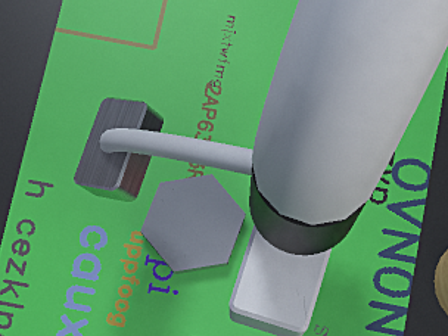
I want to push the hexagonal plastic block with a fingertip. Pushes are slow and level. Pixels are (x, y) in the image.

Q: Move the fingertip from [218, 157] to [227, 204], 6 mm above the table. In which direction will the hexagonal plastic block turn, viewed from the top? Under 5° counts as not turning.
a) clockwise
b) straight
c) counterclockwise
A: a

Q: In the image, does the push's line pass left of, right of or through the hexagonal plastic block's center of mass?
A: Right of it

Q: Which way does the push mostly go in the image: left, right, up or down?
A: down
